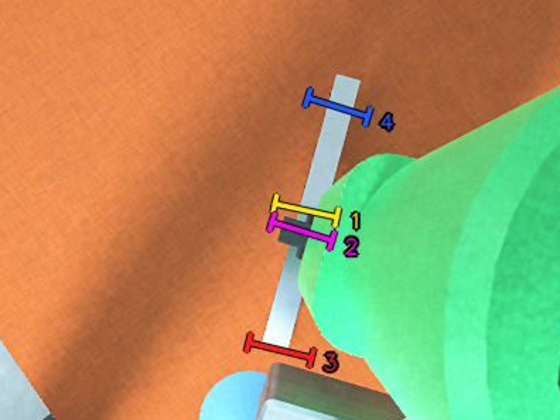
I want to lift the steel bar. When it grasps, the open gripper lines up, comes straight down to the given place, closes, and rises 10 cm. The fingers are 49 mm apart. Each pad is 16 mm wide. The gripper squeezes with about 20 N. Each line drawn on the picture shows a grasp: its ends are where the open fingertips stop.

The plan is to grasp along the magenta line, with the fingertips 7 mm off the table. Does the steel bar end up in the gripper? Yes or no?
Yes
